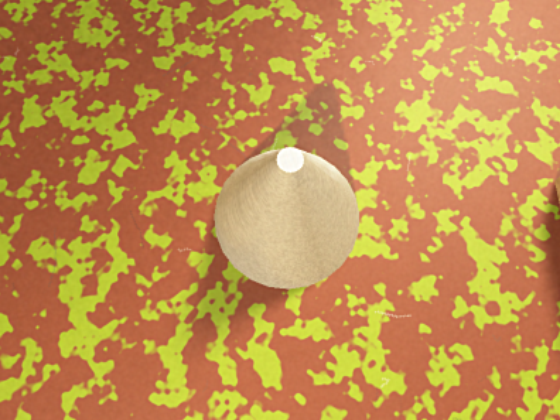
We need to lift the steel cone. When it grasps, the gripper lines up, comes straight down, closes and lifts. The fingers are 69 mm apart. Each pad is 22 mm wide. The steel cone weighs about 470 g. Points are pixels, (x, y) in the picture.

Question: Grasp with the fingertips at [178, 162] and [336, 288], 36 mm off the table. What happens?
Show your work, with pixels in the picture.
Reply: Way in: clear.
The fingers overlap it by 13 mm from their tips.
They meet a corner or a slope.
That's too steep for friction to hold.
Answer: It slips out of the fingers as they lift.
